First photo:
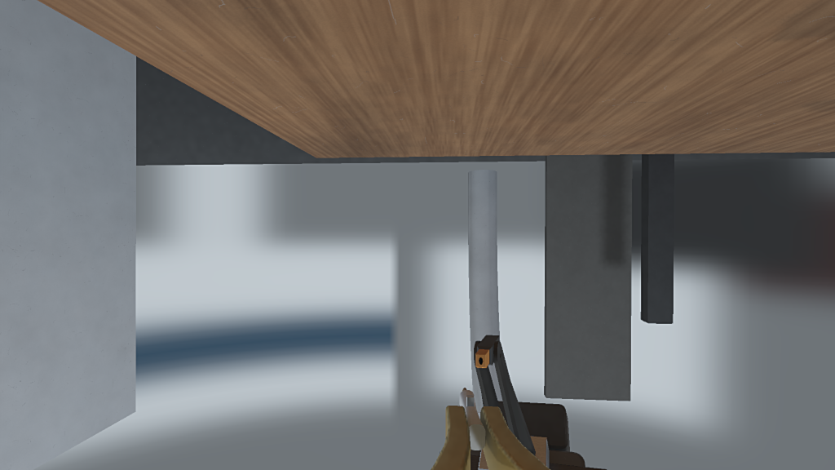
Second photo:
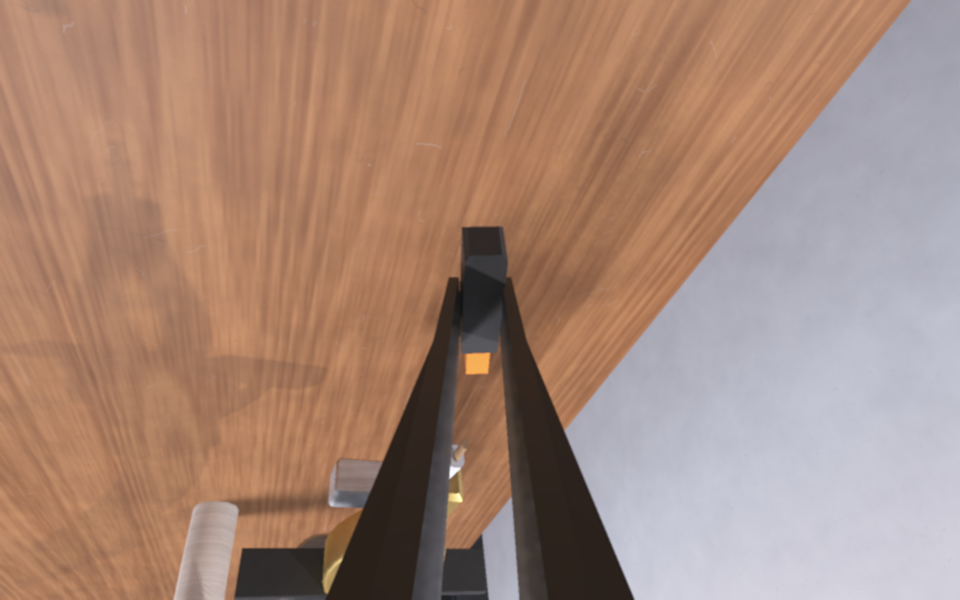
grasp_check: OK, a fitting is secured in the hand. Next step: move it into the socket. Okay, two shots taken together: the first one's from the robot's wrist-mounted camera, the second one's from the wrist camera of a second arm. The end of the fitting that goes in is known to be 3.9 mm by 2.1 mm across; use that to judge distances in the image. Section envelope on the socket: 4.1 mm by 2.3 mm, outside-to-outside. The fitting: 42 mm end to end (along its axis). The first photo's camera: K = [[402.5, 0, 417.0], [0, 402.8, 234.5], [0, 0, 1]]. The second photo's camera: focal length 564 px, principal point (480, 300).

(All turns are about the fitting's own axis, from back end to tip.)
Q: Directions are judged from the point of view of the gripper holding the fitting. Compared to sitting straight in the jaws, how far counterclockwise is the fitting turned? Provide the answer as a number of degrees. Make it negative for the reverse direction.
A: 2
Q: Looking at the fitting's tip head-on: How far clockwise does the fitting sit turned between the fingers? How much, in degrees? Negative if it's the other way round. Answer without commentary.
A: 2
